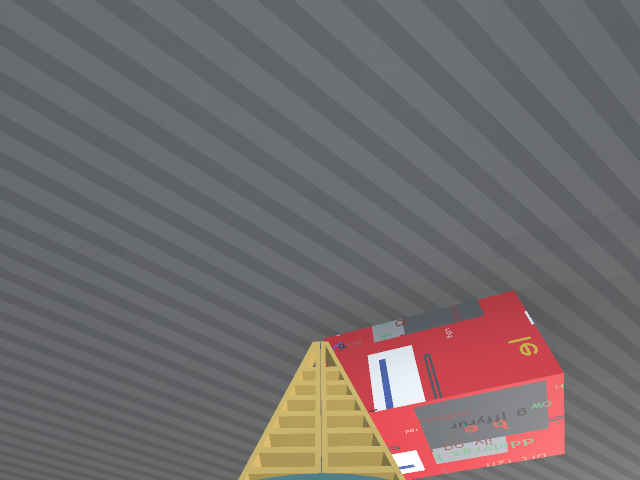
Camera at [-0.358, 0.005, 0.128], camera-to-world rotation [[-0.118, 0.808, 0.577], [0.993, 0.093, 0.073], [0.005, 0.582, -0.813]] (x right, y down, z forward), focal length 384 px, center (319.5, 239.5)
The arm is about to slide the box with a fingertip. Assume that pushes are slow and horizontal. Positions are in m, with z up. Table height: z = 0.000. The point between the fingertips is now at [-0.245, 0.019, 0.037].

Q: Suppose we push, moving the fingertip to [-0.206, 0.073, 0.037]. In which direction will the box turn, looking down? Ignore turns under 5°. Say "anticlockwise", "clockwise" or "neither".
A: neither

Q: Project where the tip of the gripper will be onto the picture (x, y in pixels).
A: [432, 416]

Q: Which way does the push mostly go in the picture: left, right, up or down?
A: right

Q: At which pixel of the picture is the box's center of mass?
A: [437, 393]
